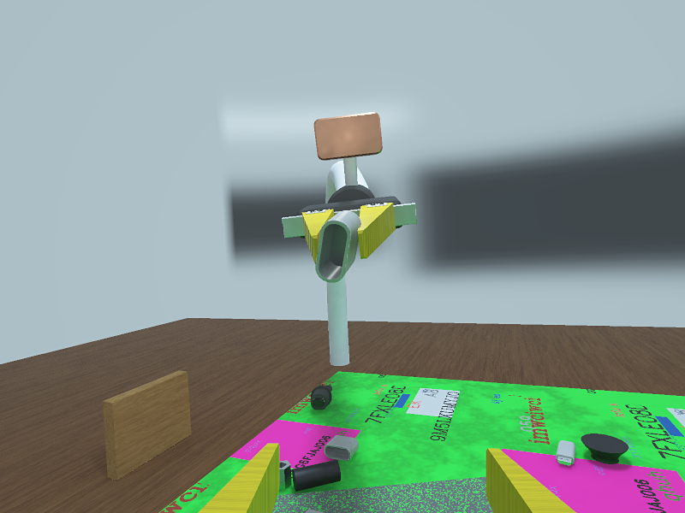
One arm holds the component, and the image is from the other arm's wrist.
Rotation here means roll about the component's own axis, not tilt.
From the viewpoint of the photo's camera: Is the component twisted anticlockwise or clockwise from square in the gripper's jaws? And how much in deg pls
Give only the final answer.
17° clockwise
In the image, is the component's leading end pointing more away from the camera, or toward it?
Toward
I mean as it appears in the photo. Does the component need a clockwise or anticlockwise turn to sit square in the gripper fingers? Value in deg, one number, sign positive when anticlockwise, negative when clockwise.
17
